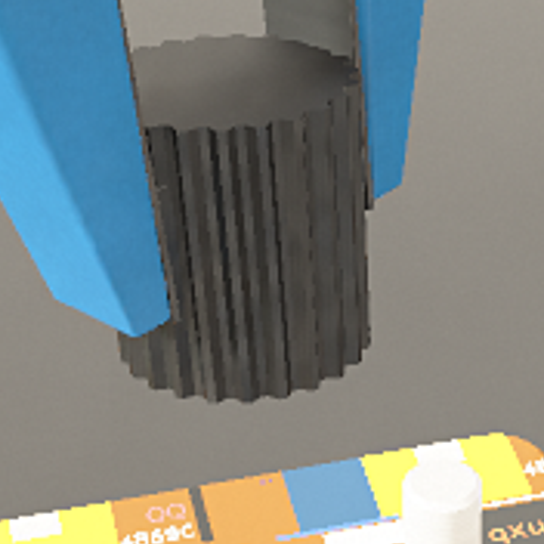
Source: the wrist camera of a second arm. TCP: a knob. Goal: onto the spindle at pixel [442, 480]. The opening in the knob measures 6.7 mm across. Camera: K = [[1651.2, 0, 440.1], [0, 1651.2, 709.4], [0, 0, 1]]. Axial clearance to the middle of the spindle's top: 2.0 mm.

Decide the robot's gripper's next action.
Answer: Tilt the knob's top 10 degrees toward the viewer, pivoting on its lower end. Move the knob 16 mm to the right and 16 mm toward the viewer. Then slide it straight on.
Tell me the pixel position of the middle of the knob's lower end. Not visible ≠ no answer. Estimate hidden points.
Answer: [246, 341]
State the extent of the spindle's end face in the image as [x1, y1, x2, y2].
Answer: [410, 458, 475, 503]
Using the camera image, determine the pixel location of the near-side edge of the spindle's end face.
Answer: [445, 503]
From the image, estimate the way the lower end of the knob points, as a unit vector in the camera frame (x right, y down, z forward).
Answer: [0.01, 0.77, 0.64]
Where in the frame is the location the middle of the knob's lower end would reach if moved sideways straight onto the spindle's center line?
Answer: [443, 462]
